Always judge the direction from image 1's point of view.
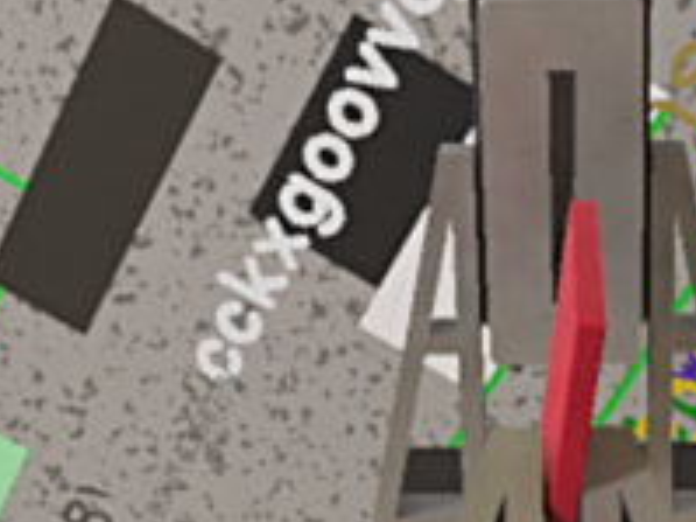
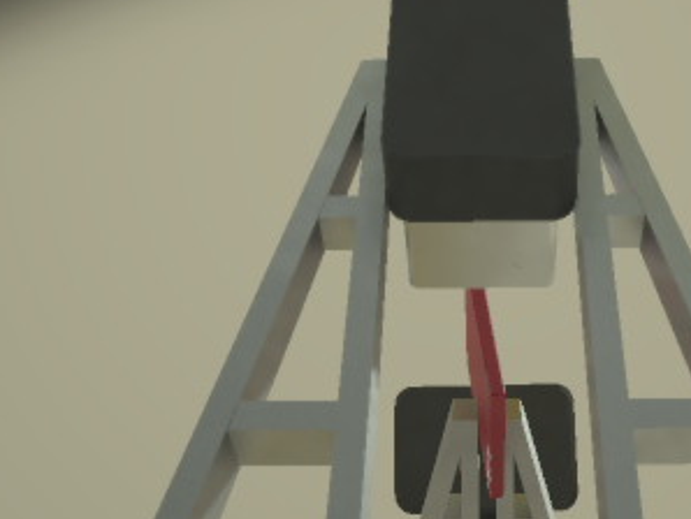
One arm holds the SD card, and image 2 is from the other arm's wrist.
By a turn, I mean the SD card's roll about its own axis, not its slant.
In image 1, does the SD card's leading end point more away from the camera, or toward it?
away

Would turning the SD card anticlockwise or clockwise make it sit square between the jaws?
anticlockwise
